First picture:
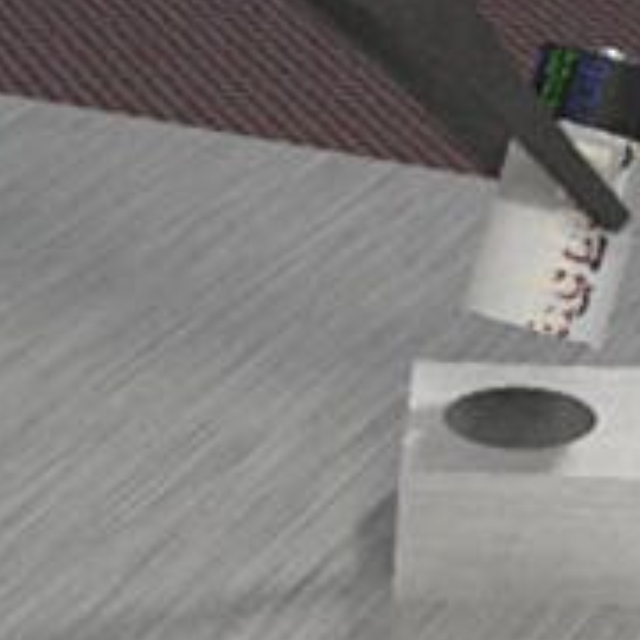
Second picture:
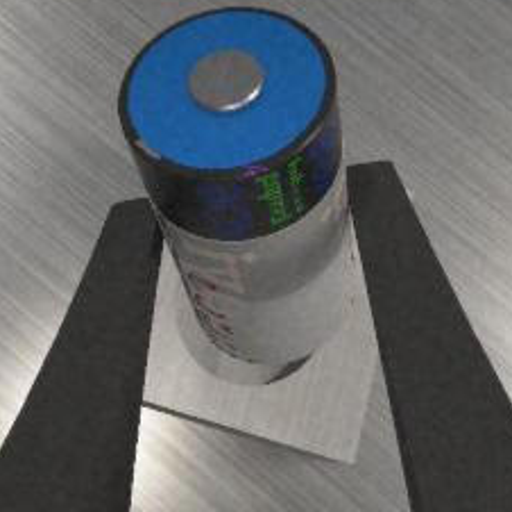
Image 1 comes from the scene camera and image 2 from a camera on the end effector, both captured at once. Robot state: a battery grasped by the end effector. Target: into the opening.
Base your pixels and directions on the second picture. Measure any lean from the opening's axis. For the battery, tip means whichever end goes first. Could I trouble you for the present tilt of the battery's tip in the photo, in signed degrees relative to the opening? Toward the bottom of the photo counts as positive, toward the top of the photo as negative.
+18°

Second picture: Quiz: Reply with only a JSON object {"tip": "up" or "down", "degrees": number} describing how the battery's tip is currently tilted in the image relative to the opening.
{"tip": "down", "degrees": 18}

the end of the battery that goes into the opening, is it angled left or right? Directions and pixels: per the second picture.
right

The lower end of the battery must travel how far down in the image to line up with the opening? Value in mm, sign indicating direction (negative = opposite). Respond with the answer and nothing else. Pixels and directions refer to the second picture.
0.5

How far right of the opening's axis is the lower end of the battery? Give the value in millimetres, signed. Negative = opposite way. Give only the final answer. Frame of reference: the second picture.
0.5
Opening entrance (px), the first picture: [520, 417]
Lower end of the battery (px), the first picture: [530, 330]
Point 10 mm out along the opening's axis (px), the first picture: [524, 365]
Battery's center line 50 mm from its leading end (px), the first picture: [611, 60]
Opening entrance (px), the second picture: [253, 300]
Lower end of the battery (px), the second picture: [274, 283]
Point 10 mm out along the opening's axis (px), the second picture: [263, 292]
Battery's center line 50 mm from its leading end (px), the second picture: [226, 84]
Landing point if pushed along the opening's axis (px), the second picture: [256, 297]
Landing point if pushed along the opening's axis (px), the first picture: [523, 418]

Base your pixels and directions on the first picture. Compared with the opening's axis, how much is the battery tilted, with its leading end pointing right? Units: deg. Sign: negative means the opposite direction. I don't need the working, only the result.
-13
